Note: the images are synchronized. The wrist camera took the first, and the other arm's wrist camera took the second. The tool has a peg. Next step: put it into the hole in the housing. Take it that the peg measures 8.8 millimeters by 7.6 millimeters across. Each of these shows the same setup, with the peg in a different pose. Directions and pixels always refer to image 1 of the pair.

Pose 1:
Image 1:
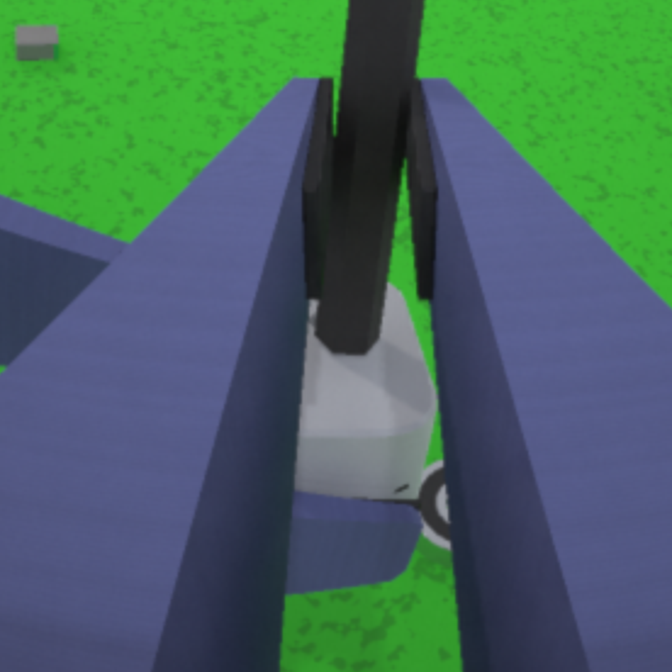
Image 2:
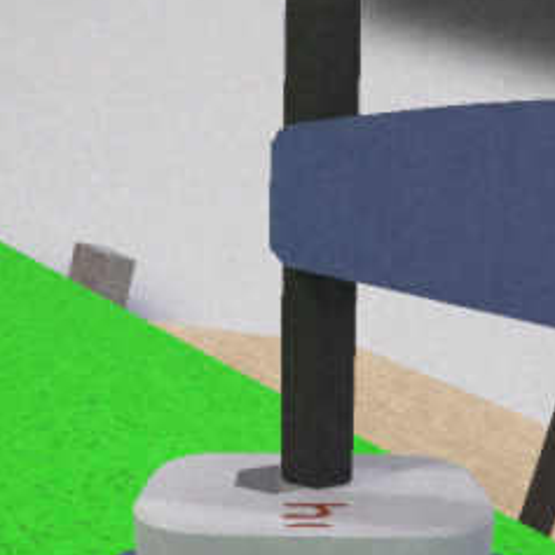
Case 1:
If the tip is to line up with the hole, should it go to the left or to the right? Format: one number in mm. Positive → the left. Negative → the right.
0.7
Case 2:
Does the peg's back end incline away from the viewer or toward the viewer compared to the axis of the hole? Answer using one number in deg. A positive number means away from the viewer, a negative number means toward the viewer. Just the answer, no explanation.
0
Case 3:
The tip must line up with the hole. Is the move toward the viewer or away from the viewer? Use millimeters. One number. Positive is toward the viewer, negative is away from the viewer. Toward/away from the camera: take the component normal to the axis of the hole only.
-4.6
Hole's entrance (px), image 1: x=343, y=322

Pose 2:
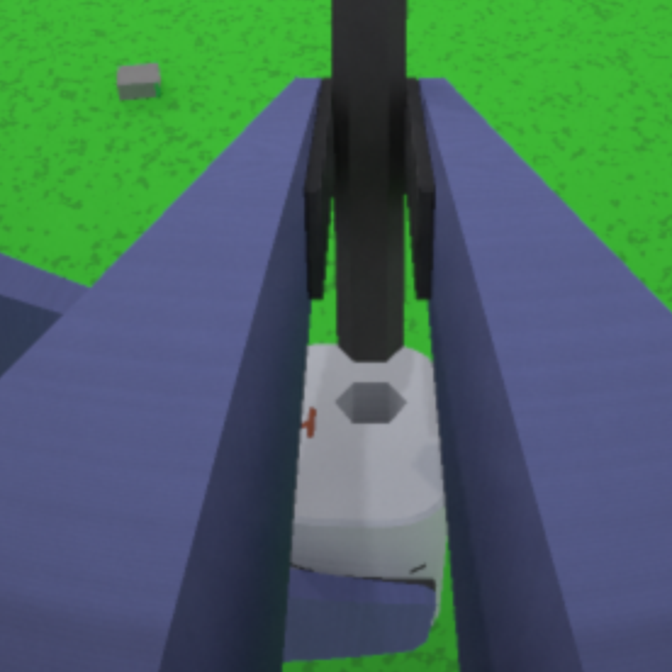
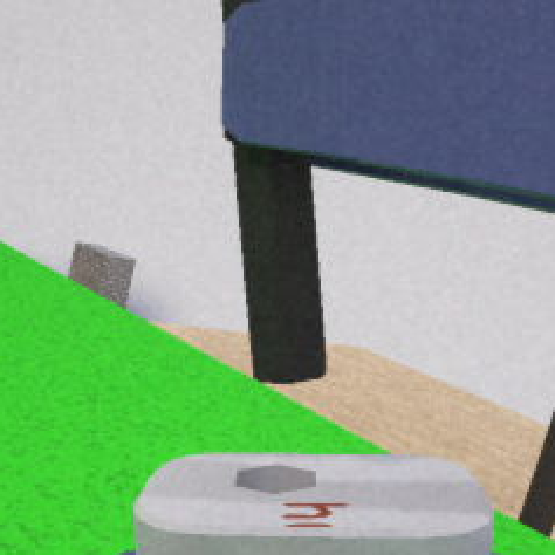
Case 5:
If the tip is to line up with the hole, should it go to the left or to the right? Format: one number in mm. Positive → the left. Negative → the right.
-0.1
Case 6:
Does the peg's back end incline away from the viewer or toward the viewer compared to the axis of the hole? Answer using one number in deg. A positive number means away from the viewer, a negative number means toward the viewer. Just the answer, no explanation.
5
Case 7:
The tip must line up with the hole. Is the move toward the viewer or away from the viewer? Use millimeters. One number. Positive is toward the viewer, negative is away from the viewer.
-1.7
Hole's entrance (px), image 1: x=371, y=402

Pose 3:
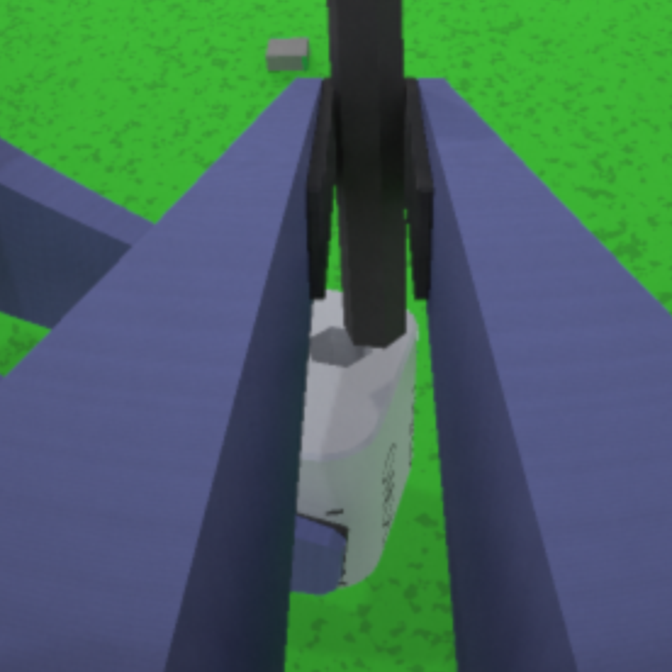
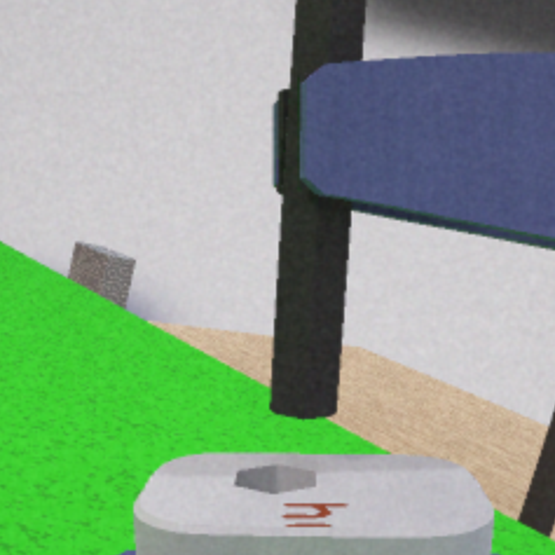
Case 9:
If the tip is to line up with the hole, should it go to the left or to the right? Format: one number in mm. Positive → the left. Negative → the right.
5.2
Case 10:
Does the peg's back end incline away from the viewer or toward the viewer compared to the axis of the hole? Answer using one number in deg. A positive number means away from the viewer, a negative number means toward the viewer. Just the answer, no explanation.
-3
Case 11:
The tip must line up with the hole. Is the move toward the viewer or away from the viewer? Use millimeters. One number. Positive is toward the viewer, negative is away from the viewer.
-4.4
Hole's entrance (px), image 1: x=338, y=346

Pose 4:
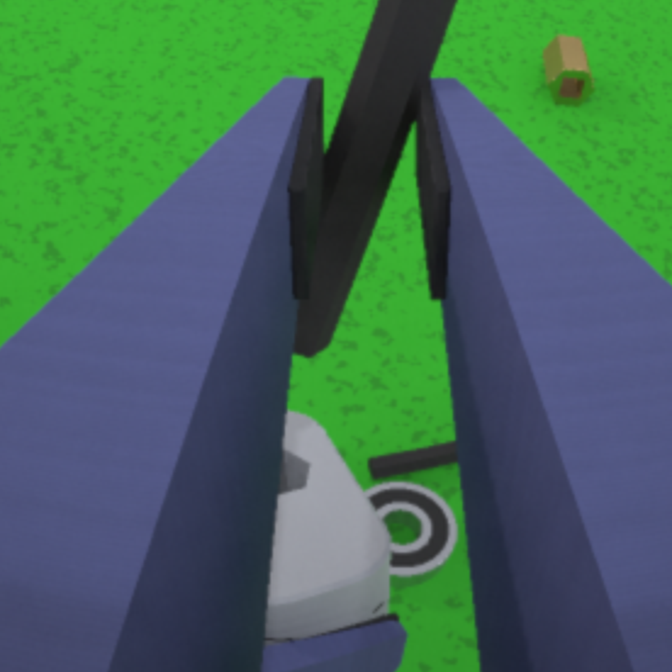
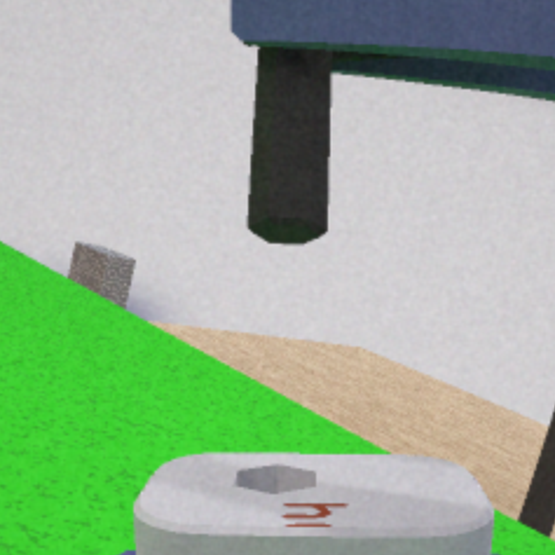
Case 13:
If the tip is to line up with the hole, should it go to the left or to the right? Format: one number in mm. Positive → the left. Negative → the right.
3.7
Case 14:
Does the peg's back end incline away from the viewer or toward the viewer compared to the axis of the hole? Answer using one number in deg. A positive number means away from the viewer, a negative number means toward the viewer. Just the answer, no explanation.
5
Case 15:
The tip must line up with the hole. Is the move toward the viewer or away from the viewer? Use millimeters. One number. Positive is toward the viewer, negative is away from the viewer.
0.1
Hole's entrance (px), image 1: x=278, y=472

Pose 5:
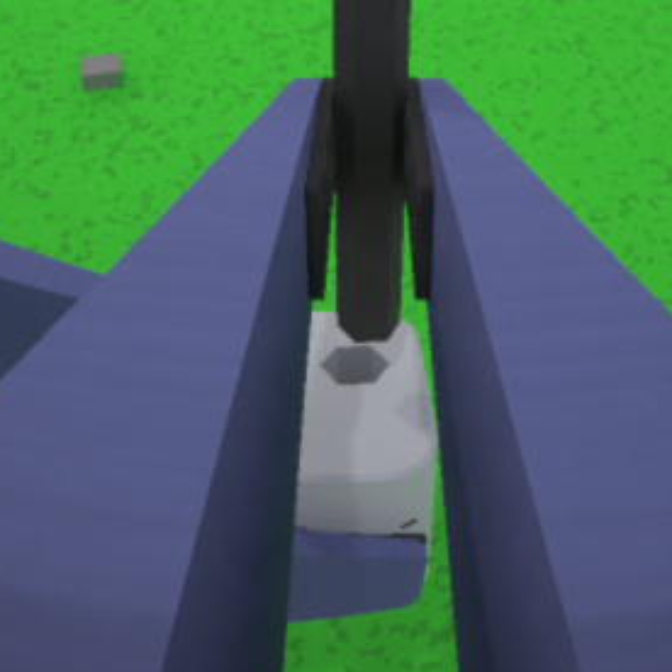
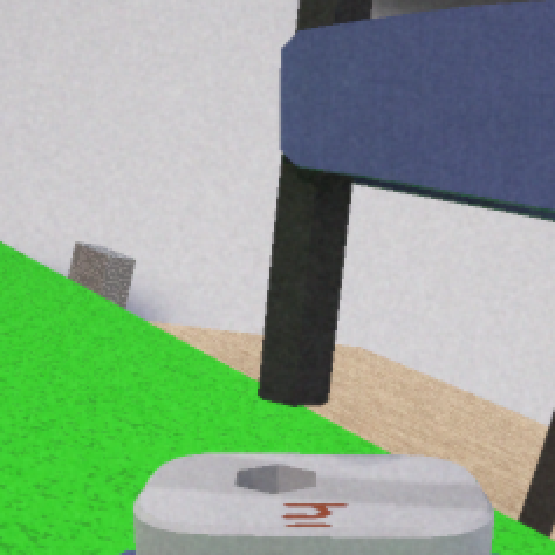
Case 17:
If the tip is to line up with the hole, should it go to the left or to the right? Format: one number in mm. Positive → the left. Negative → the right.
2.0
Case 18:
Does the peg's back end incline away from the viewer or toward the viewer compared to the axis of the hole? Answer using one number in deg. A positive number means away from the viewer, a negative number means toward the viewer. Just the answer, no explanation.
-5
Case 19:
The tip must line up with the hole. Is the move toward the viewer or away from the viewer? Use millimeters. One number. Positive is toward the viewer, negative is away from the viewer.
-1.7
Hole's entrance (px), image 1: x=354, y=364
